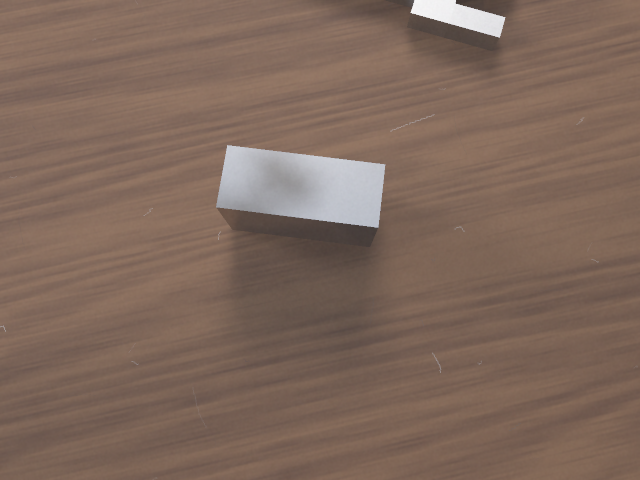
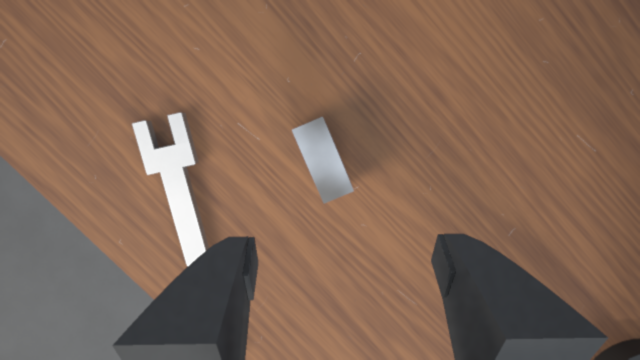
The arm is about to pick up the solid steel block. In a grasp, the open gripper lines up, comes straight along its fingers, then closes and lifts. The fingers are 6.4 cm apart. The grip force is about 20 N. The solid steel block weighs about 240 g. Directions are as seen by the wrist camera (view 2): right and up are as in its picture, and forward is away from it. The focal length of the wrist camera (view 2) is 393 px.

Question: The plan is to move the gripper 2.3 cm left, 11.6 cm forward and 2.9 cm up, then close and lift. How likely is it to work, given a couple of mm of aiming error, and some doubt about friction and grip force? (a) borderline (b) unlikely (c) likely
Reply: b

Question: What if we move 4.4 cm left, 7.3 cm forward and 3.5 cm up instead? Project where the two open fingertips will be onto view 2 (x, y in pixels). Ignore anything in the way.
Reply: (198, 161) and (315, 159)

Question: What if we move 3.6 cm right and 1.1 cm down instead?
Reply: (357, 281) and (534, 278)
